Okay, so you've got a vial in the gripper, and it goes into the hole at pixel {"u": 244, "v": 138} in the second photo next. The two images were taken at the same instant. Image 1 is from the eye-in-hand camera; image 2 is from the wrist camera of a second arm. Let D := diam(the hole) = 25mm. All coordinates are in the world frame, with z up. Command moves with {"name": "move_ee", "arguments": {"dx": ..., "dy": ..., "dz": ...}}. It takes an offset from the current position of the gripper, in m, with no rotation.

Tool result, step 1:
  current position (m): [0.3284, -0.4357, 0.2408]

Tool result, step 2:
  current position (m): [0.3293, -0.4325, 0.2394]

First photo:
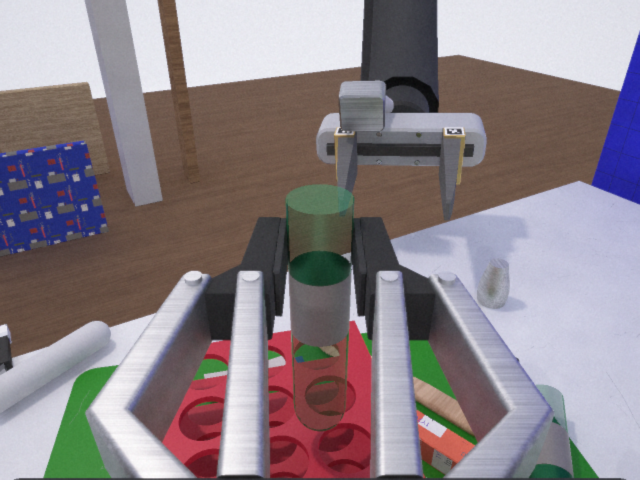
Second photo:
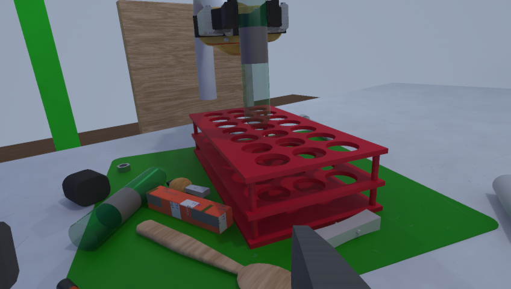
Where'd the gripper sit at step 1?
[0.3284, -0.4357, 0.2408]
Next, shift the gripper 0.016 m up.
{"name": "move_ee", "arguments": {"dx": 0.0000, "dy": 0.0000, "dz": 0.0160}}
